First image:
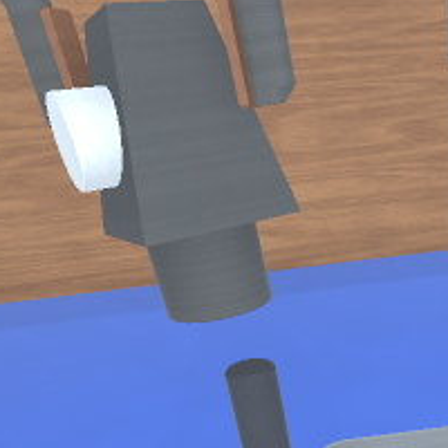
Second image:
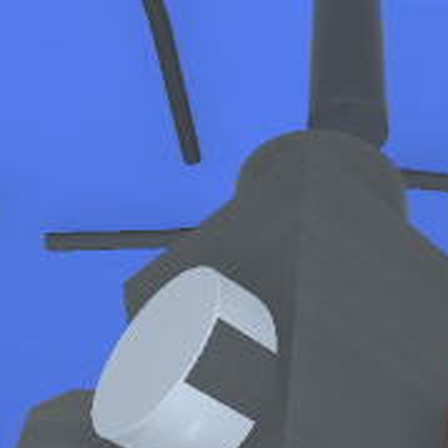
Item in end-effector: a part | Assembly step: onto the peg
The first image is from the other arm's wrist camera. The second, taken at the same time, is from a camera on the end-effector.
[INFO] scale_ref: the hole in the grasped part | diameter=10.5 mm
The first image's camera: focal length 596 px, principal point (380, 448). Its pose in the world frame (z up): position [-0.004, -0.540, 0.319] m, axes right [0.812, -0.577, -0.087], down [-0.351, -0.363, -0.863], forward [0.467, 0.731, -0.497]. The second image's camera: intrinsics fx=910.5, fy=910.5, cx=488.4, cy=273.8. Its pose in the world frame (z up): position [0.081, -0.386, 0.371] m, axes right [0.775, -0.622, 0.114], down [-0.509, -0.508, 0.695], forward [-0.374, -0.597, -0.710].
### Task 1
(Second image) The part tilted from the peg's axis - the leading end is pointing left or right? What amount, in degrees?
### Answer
2 deg right
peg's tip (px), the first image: (249, 366)
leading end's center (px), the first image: (221, 306)
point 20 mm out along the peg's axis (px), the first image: (227, 262)
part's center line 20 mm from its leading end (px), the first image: (190, 190)
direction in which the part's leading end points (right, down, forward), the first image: [0.13, 0.86, 0.49]
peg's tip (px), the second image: (348, 132)
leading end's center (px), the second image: (322, 197)
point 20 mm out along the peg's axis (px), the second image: (348, 241)
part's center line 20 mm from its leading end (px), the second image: (310, 327)
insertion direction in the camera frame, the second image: [-0.11, -0.70, 0.71]
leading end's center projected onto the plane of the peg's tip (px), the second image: (323, 134)
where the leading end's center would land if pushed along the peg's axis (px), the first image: (234, 367)
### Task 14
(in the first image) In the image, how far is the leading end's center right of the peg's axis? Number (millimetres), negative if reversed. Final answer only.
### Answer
-2.8
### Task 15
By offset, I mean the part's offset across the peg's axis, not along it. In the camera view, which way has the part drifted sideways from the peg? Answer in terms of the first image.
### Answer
To the left
